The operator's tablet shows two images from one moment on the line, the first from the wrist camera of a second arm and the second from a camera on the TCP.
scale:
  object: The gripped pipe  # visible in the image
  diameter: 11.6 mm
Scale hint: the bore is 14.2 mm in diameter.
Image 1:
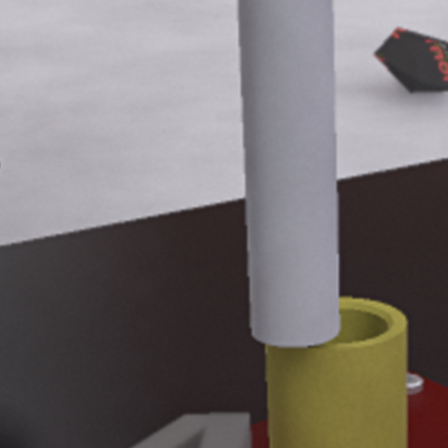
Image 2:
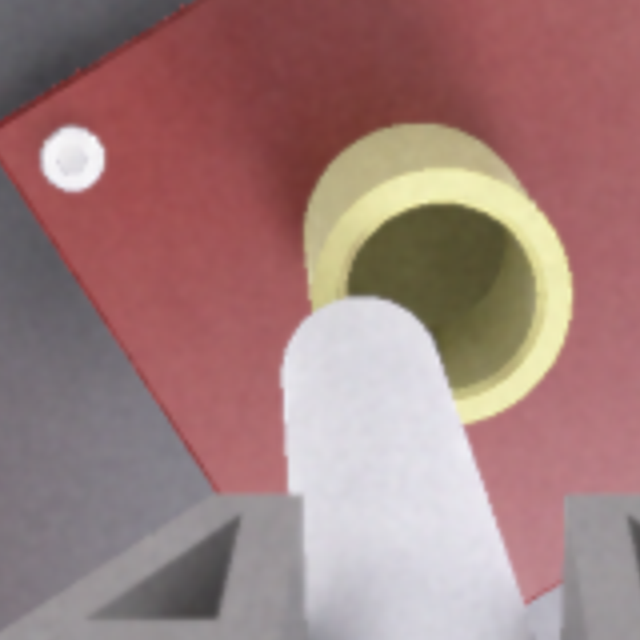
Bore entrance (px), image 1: (335, 322)
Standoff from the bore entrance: 1.3 mm
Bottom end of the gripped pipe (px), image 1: (295, 330)
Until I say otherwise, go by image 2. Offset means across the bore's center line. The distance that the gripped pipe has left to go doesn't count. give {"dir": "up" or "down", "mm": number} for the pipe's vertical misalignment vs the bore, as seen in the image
{"dir": "down", "mm": 5.2}
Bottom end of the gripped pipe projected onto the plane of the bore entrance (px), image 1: (295, 339)
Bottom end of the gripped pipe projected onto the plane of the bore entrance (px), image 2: (360, 370)
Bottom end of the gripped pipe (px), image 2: (361, 374)
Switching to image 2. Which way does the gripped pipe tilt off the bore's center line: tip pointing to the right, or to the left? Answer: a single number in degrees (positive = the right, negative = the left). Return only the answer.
0
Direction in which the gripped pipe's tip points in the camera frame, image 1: [0.01, 0.90, 0.43]
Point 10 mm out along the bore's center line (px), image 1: (334, 251)
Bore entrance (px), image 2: (442, 299)
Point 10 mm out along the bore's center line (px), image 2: (453, 329)
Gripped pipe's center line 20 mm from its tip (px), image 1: (290, 181)
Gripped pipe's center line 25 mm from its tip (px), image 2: (379, 468)
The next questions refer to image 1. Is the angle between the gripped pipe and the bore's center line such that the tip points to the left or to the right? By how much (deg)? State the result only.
0°
